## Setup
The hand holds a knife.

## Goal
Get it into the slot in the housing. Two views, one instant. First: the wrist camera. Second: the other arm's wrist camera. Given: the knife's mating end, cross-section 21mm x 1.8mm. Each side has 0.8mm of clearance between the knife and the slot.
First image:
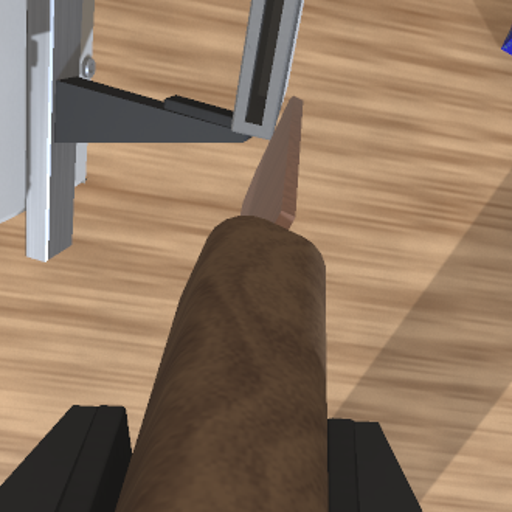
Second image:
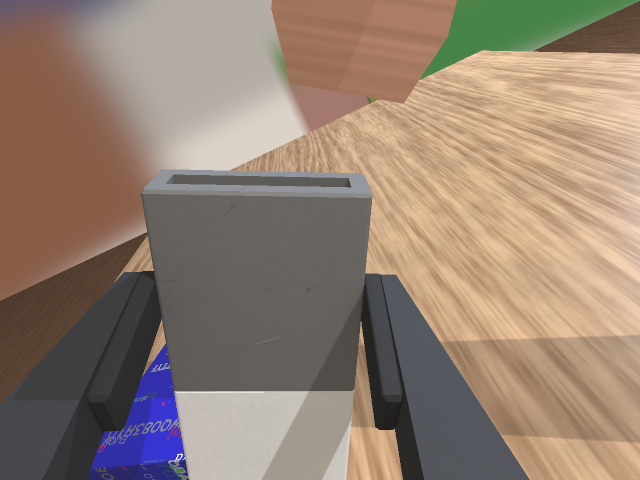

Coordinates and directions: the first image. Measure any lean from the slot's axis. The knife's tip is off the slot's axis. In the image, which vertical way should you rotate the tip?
Down
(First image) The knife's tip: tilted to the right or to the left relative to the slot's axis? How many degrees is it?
0°
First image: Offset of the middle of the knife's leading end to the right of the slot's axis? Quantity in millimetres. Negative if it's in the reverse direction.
2.3
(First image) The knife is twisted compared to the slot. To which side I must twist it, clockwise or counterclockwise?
Counterclockwise
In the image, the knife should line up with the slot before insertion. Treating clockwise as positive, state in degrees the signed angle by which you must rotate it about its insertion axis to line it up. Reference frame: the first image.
-14°
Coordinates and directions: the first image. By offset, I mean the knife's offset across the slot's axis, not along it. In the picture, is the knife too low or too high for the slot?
It's too low in the picture.
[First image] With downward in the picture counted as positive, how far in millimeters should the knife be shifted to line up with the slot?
-11.4 mm
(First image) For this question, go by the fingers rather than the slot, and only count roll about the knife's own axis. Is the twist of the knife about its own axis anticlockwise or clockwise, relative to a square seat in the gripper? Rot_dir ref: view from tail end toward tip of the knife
Clockwise
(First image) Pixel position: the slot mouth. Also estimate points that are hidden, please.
(263, 62)
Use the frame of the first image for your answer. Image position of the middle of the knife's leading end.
(274, 137)
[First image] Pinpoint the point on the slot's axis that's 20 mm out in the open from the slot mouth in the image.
(254, 78)
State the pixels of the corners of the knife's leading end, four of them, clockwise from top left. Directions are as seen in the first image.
(289, 99), (293, 102), (260, 172), (255, 170)
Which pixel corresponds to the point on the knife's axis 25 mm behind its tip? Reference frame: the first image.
(265, 194)
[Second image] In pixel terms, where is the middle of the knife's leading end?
(346, 92)
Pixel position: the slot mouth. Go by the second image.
(260, 180)
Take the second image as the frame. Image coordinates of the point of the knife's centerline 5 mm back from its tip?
(353, 50)
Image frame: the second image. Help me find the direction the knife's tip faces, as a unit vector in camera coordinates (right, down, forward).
[-0.15, 0.89, 0.42]
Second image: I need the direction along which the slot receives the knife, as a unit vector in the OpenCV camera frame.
[-0.03, 0.89, 0.46]
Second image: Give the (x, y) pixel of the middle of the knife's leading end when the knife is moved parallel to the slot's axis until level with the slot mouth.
(341, 170)
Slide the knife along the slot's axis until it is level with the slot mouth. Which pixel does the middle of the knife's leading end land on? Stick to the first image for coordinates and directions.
(277, 125)
